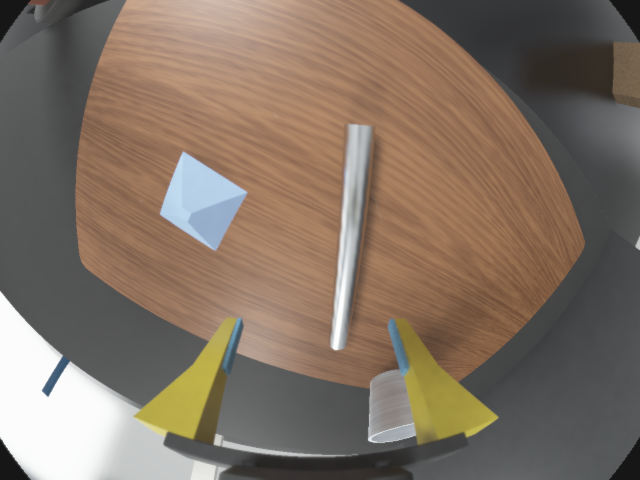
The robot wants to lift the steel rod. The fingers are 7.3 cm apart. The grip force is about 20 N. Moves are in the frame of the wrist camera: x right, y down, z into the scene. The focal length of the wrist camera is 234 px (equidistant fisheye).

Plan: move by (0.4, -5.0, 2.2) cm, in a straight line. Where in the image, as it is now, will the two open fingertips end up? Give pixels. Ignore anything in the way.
(258, 224) and (385, 225)

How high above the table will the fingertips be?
2.8 cm

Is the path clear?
Yes
